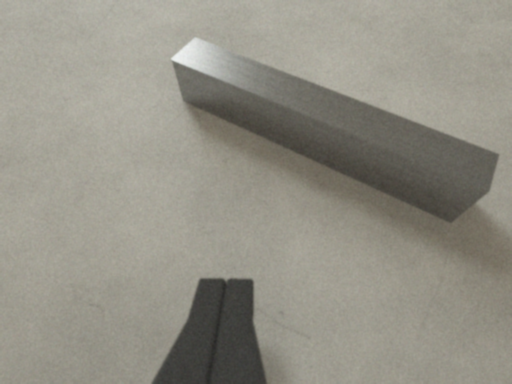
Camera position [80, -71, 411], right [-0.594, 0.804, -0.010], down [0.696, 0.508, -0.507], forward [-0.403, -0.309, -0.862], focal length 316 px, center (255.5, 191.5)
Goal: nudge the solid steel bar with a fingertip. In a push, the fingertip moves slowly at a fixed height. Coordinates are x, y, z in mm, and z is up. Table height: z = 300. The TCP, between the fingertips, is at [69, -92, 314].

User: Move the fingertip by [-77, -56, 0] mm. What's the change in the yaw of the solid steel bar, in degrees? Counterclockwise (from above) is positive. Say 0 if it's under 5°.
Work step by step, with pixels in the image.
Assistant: The push goes from [227, 295] to [237, 79].
In the image, it goes mostly up.
The center of mass is at [312, 122].
The push's line passes left of the center of mass.
Pushing up, left of the center of mass, turns it clockwise.
Answer: -16

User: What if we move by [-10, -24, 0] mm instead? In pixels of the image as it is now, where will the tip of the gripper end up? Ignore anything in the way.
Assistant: [190, 227]

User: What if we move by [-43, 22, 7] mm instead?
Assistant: [367, 219]

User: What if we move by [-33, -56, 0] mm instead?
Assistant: [169, 141]
